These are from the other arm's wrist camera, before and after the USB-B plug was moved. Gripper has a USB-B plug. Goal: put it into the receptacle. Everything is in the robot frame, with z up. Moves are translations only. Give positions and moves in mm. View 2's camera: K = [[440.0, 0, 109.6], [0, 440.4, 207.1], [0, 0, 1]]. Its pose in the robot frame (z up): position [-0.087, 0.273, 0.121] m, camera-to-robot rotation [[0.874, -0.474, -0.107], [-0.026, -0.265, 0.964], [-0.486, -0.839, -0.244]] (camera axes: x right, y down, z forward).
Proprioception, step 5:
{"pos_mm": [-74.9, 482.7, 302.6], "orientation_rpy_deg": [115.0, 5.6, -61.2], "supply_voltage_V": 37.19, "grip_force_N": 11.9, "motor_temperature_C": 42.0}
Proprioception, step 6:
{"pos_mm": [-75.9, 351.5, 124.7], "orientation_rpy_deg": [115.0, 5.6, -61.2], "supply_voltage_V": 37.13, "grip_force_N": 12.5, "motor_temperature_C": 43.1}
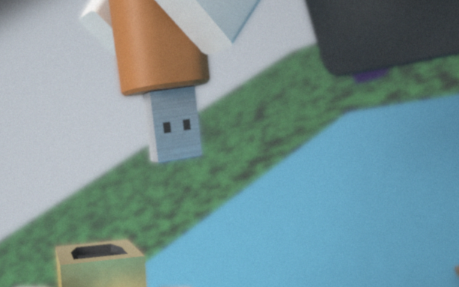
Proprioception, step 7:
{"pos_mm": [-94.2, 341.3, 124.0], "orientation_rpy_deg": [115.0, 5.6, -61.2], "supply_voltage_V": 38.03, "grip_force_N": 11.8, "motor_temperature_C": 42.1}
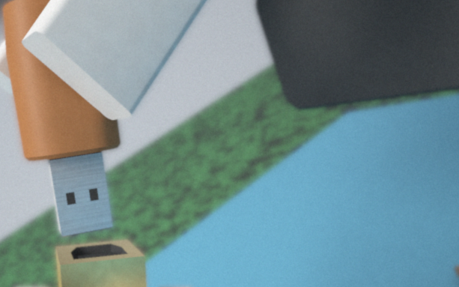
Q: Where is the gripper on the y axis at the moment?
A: 341.3 mm
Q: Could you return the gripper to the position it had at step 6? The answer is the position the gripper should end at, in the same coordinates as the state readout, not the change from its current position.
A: [-75.9, 351.5, 124.7]
